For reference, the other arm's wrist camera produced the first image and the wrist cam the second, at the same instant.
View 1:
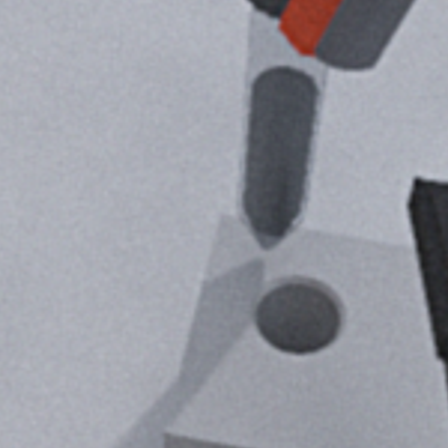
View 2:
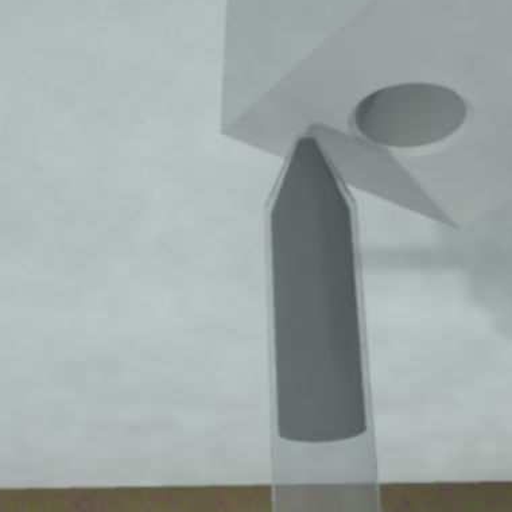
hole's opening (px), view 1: [298, 315]
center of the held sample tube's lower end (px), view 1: [267, 243]
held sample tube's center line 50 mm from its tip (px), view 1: [288, 60]
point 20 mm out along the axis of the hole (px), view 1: [305, 250]
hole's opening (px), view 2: [410, 122]
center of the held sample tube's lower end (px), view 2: [306, 138]
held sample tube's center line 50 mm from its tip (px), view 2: [325, 486]
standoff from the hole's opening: 3 mm
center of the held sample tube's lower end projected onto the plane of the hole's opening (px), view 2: [306, 118]
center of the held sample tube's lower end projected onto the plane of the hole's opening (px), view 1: [266, 254]

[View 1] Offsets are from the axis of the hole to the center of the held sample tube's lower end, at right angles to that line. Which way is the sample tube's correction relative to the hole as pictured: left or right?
Right

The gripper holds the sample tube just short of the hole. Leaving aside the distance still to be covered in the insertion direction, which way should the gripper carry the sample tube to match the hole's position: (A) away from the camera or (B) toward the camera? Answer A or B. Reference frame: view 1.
B

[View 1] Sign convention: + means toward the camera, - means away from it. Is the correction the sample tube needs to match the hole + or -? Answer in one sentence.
The correction is +.

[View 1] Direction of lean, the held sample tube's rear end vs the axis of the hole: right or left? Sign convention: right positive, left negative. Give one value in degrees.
+1

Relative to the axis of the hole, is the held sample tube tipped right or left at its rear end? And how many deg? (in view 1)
right, 1 degree

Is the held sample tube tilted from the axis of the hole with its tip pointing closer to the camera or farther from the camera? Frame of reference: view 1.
farther

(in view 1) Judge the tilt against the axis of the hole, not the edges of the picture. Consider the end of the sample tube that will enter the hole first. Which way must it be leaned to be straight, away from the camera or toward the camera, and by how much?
Toward the camera, 2°

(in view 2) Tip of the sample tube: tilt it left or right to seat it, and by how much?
Right by 3°

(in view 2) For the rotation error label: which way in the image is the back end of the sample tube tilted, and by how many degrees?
Right, 3°

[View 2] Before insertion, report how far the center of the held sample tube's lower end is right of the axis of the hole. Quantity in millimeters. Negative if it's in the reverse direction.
-15
